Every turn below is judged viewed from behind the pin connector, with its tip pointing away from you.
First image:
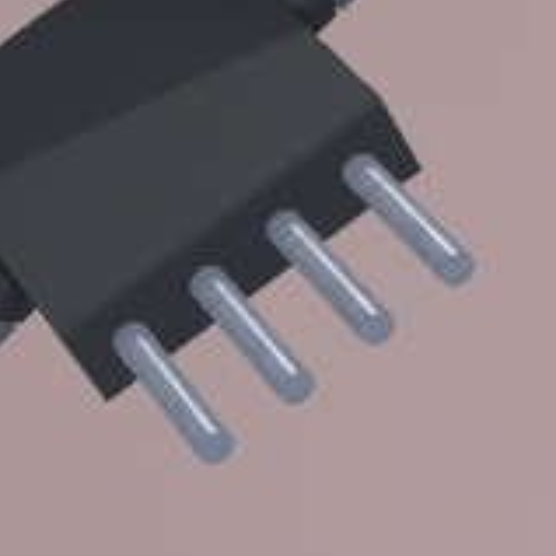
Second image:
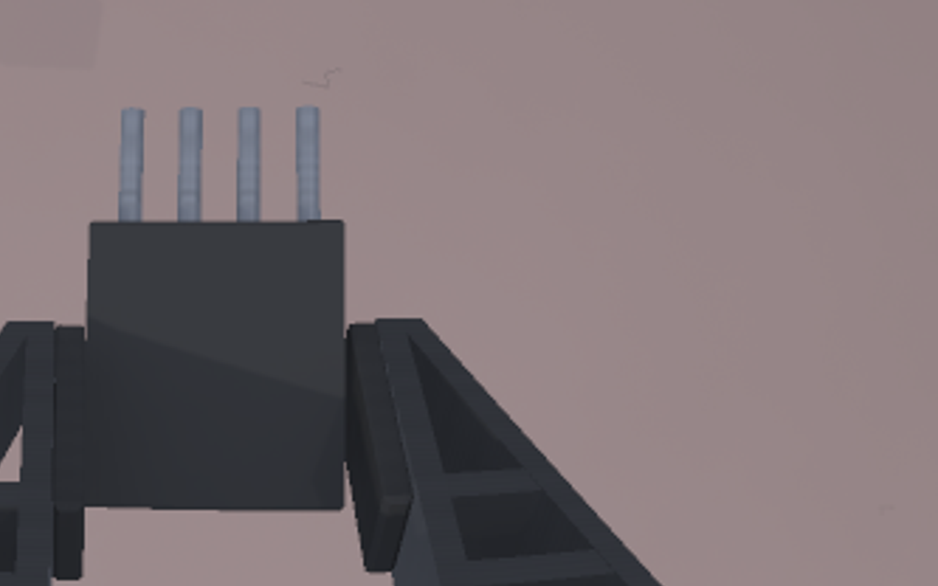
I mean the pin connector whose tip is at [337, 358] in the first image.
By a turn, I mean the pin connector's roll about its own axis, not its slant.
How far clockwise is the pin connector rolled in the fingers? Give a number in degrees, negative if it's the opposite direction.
-9

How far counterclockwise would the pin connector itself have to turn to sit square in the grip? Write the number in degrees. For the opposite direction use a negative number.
-9
